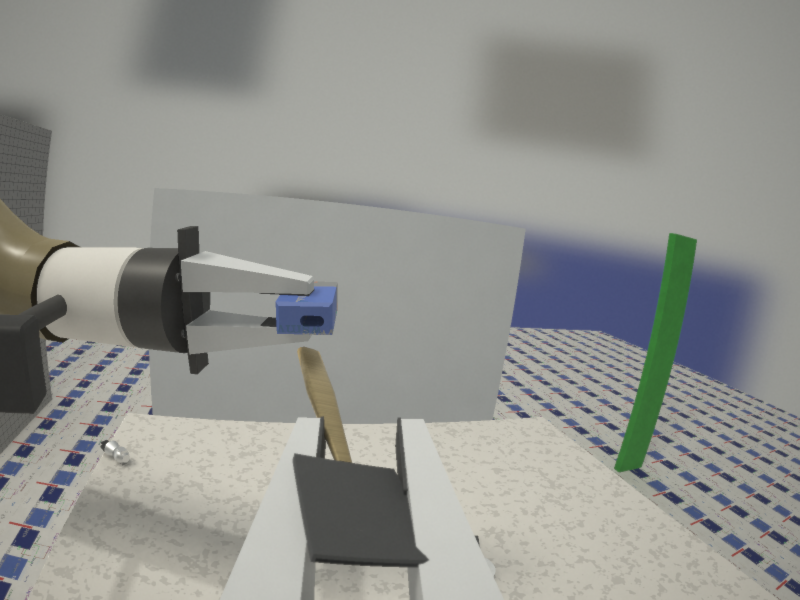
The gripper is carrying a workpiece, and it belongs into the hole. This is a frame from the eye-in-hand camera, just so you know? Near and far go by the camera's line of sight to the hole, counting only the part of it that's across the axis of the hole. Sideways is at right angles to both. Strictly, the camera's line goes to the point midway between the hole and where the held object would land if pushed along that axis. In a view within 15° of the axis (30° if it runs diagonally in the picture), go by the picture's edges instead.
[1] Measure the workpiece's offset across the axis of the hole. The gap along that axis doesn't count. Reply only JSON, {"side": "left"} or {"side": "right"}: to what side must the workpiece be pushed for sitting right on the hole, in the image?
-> {"side": "left"}
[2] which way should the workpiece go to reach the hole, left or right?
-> left
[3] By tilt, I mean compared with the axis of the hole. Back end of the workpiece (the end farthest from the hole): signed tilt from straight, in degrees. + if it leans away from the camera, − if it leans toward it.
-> -6°
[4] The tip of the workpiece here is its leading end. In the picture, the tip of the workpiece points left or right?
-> left
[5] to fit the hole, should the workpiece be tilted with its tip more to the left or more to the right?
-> right
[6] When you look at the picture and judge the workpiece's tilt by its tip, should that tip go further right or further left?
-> The tip should go further right.
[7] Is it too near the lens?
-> No
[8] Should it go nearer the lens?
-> Yes
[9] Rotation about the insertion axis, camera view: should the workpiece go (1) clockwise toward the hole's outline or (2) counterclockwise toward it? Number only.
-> 2
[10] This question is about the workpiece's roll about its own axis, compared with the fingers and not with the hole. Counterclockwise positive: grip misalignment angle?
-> -18°
